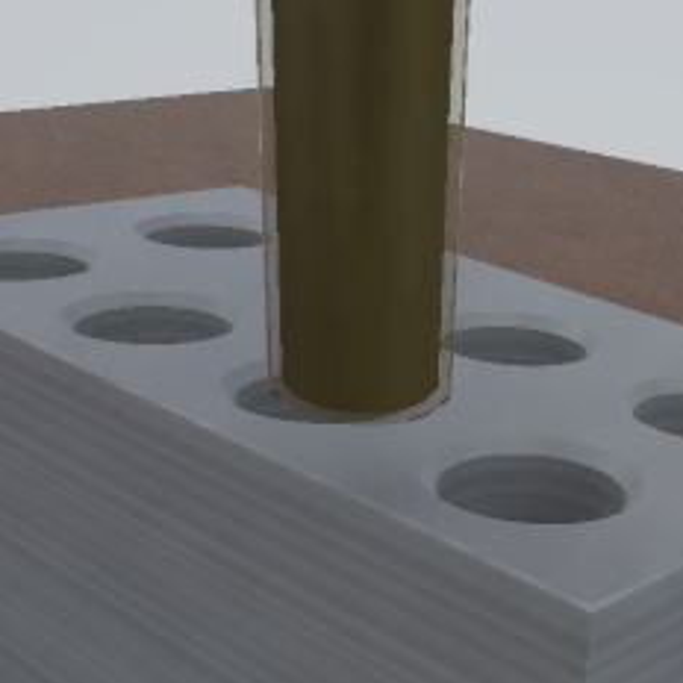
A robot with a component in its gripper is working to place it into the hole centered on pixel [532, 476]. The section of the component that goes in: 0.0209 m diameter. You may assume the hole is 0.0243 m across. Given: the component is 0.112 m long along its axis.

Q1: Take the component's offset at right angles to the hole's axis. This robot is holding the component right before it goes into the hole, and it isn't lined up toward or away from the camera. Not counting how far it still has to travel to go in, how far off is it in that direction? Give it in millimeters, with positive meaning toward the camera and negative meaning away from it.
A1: +6.0 mm
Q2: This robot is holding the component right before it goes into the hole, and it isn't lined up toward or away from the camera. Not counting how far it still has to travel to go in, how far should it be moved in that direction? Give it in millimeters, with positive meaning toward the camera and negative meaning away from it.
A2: -6.0 mm
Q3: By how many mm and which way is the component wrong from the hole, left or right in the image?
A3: 20.9 mm left
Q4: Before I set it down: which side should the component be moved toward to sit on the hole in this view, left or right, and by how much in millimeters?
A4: Right, 20.9 millimeters
